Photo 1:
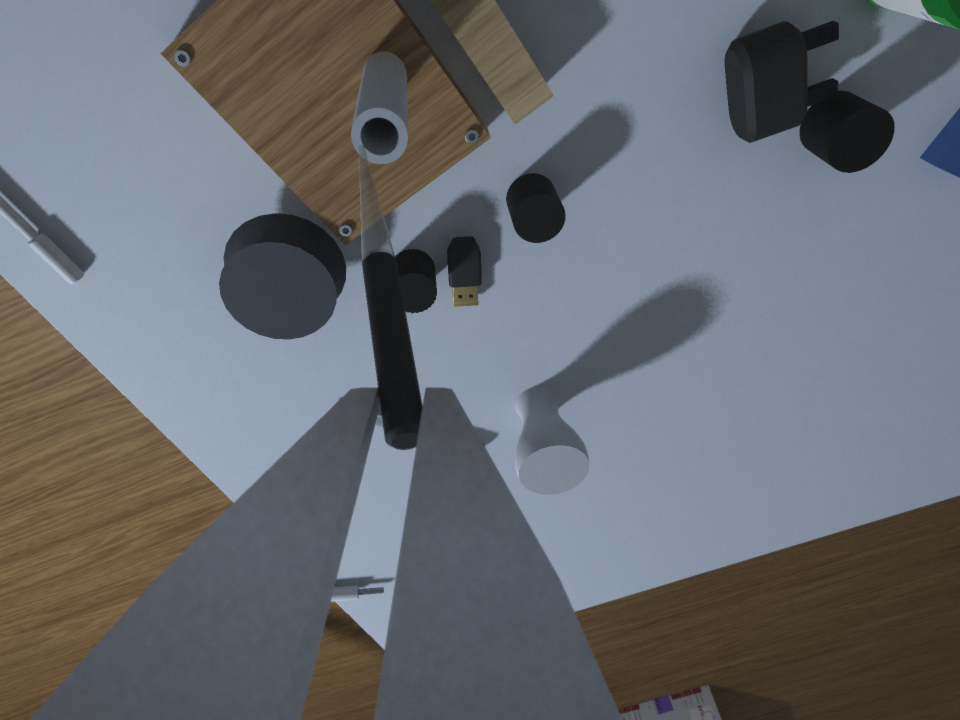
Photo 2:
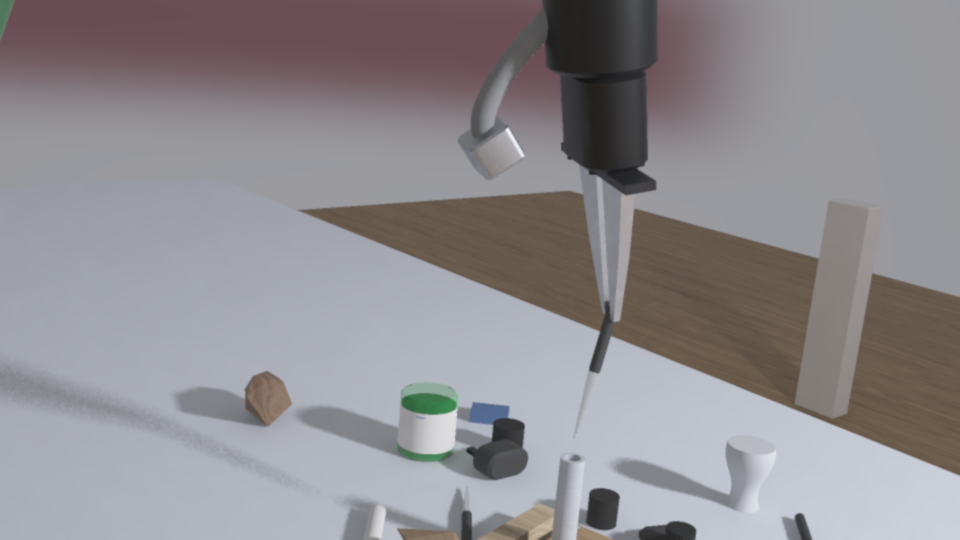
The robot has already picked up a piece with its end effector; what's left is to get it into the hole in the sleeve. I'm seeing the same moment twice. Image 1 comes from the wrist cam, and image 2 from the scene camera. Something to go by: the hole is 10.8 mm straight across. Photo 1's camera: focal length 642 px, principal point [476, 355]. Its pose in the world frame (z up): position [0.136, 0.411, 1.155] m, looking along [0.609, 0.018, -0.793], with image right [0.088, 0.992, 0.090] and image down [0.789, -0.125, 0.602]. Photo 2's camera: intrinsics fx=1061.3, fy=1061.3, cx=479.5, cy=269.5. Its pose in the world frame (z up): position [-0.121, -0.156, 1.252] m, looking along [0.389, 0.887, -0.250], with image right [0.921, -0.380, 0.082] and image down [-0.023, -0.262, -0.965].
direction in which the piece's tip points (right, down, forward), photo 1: [-0.20, -0.77, 0.61]
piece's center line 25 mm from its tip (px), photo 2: [585, 400]
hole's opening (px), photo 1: [379, 136]
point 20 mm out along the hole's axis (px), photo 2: [576, 428]
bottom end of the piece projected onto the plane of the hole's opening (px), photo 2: [571, 460]
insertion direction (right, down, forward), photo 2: [-0.08, 0.96, 0.25]
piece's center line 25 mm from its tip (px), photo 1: [370, 207]
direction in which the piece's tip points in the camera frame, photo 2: [-0.28, 0.96, 0.06]
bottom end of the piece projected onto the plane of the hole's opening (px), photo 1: [364, 128]
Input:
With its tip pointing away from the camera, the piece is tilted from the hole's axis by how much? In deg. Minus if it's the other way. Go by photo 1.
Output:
-13
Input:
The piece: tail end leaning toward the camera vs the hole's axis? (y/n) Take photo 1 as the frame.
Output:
no
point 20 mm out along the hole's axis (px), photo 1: [377, 162]
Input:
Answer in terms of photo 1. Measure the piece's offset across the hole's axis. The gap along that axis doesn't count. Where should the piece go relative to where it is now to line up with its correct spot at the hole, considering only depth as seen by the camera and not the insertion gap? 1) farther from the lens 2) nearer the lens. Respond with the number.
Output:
1
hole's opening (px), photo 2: [572, 457]
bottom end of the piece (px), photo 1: [361, 147]
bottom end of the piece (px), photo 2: [574, 438]
